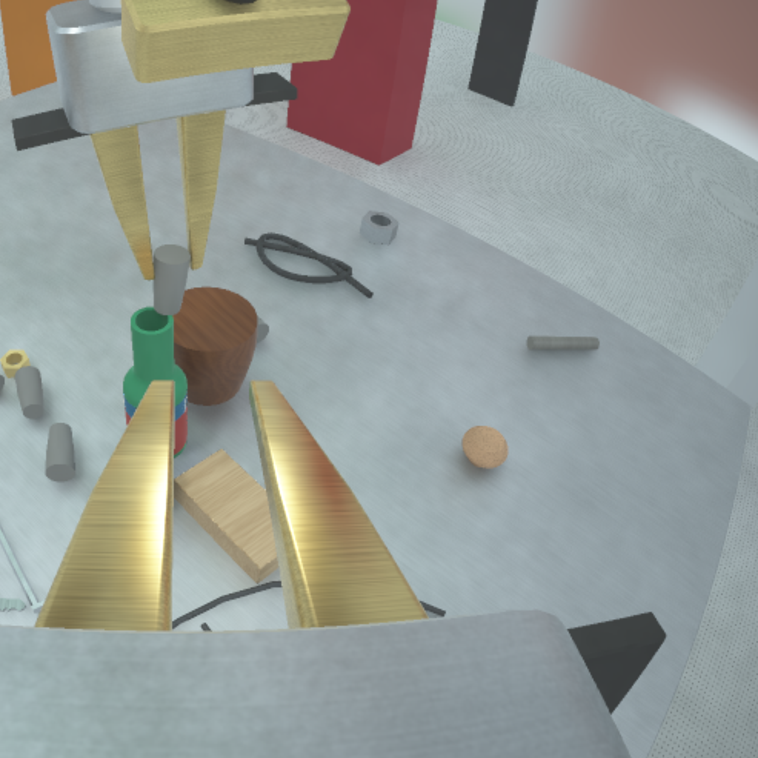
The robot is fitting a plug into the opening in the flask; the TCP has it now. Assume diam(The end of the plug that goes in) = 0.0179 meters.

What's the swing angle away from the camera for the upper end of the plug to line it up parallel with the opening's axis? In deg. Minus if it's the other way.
-1
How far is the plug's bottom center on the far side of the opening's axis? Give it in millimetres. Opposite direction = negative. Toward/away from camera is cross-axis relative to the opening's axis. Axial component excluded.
9.5
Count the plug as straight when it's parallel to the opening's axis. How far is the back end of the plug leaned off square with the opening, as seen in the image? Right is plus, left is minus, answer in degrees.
6°
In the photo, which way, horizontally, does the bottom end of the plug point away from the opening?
Left
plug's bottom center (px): (167, 307)
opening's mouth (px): (151, 320)
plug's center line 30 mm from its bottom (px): (171, 262)
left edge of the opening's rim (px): (135, 320)
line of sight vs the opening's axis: 49°
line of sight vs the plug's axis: 52°
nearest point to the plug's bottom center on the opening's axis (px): (151, 318)
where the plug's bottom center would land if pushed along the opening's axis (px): (167, 308)
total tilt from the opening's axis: 6°
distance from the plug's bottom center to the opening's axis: 12.7 mm
